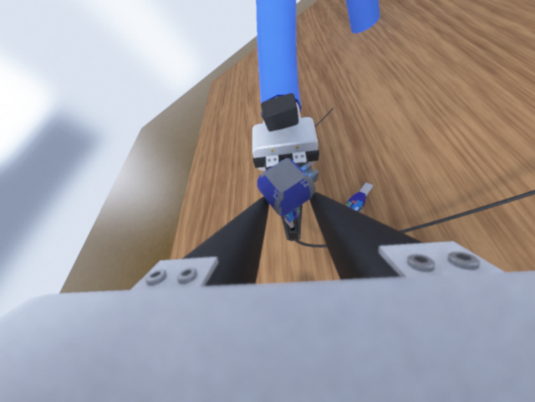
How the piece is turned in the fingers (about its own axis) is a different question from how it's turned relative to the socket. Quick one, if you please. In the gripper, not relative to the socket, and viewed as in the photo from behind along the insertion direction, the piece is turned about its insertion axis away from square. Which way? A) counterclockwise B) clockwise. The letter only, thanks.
A

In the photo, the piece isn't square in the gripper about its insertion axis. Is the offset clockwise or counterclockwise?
Counterclockwise

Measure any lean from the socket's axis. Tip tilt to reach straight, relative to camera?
9° toward the camera.

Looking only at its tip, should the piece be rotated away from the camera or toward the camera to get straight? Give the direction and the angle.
Toward the camera, 9°

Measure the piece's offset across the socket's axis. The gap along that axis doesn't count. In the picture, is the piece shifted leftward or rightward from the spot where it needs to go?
It's shifted leftward.

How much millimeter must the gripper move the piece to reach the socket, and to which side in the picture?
3 mm to the right

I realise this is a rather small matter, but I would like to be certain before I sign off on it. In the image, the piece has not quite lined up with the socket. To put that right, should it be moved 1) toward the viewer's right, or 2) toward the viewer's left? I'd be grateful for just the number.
1

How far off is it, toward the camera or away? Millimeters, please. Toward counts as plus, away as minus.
+4 mm

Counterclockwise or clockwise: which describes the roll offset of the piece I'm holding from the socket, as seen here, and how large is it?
Counterclockwise, 32°.
